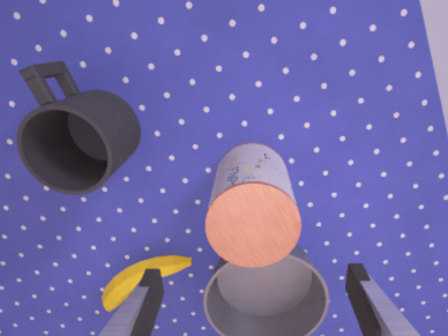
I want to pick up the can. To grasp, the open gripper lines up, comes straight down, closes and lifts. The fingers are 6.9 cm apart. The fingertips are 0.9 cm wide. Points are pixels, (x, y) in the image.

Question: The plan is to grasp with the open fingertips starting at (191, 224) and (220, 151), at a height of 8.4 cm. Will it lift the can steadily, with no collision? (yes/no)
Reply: no
